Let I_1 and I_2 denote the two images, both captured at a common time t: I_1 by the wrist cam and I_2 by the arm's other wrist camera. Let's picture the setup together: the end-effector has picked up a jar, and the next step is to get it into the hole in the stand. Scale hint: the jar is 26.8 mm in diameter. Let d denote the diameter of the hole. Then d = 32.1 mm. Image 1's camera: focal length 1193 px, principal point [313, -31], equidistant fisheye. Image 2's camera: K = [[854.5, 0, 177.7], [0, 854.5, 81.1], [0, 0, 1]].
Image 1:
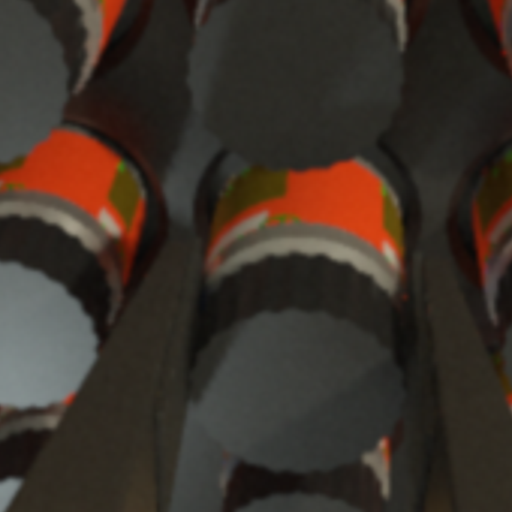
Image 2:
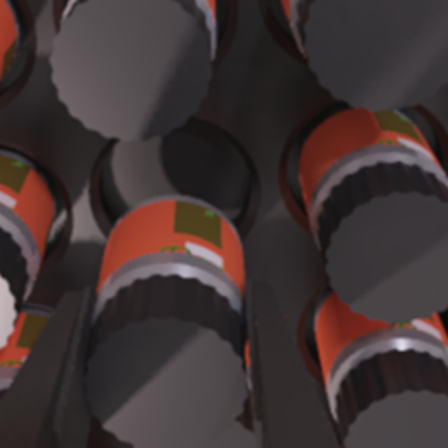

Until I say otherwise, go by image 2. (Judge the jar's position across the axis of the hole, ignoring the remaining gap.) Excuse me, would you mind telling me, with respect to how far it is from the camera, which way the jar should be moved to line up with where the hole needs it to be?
Nearer the camera

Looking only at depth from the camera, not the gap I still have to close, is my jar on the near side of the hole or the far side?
It's on the far side.

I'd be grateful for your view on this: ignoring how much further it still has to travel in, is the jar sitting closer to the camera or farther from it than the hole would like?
farther

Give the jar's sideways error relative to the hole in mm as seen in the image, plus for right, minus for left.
+1 mm

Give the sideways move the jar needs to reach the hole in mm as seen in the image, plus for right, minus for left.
-1 mm
